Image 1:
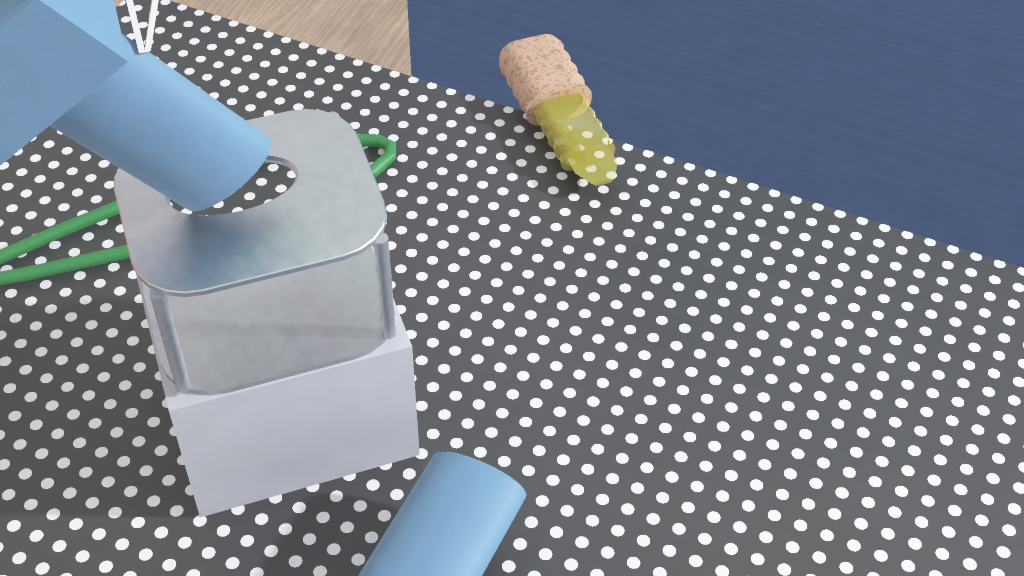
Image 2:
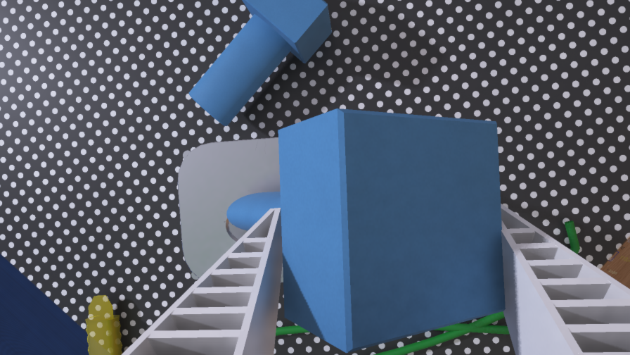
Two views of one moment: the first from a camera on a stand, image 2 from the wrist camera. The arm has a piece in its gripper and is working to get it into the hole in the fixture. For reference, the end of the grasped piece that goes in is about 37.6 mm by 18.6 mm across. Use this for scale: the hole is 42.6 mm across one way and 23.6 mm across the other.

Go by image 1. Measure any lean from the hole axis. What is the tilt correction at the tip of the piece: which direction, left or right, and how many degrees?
Left, 35°

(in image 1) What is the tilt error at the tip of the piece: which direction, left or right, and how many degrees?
Right, 35°

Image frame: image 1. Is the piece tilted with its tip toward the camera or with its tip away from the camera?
It's tilted 4° with its tip away from the camera.

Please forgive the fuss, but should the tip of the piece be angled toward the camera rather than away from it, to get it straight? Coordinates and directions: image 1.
Yes

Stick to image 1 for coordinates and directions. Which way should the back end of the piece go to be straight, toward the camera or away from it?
Away from the camera, by 4°.

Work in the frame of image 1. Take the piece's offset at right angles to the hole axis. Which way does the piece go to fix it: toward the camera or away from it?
Away from the camera, 7 mm.

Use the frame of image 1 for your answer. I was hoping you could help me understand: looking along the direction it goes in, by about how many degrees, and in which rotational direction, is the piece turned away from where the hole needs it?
2° clockwise

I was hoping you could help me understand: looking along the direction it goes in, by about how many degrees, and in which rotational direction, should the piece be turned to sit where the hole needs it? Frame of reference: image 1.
2° counterclockwise
